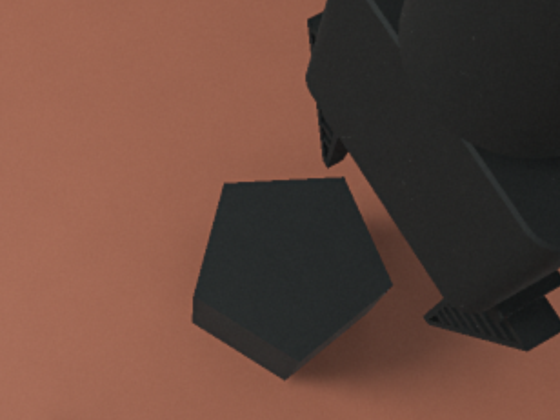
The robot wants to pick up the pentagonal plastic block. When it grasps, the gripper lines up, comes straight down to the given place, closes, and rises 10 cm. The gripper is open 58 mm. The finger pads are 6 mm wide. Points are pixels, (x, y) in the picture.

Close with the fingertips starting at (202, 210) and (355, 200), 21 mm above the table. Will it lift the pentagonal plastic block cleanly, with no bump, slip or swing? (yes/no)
yes
